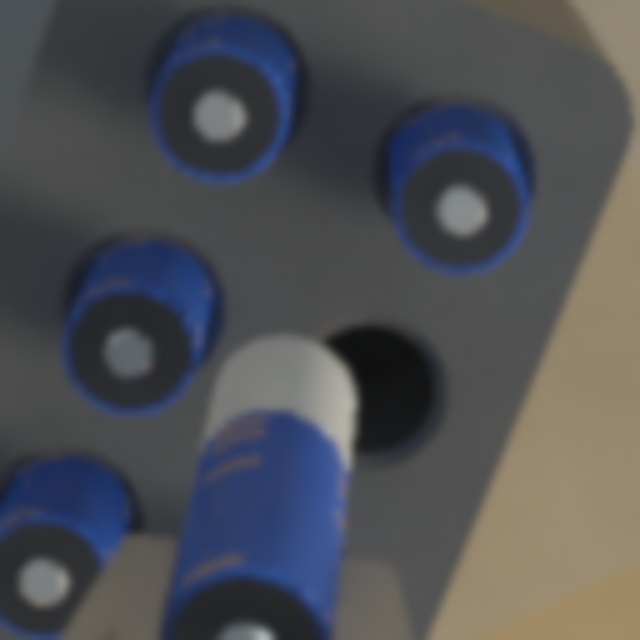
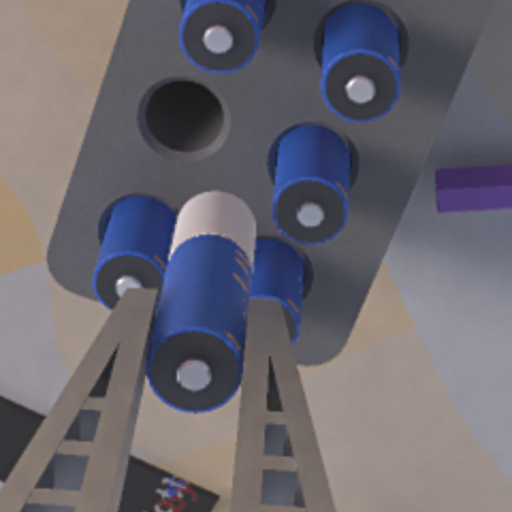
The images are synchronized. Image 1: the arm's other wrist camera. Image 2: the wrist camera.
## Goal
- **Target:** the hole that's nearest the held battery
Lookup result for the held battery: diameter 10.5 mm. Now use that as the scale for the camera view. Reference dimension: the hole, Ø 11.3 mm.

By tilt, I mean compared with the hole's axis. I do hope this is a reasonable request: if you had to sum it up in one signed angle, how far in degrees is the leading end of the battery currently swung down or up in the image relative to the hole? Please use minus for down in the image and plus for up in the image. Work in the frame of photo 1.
+6°
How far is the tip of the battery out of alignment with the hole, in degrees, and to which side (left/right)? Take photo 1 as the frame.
2 degrees, right
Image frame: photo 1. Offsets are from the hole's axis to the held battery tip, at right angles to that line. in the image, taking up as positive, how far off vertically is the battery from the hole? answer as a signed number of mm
+5.3 mm
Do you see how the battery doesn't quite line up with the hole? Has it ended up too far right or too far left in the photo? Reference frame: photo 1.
It's ended up too far left.
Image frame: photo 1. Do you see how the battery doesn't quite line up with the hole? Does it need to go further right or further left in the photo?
It needs to go further right.
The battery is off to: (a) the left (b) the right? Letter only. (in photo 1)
a
